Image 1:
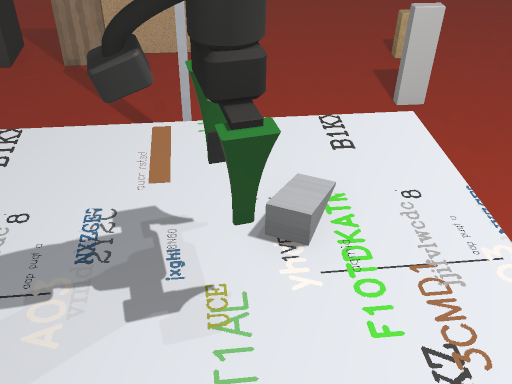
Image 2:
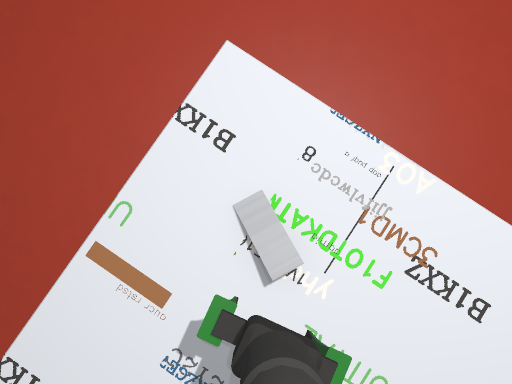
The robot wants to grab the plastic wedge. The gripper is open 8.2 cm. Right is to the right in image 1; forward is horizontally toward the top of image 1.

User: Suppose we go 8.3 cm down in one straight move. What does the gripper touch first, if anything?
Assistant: The table
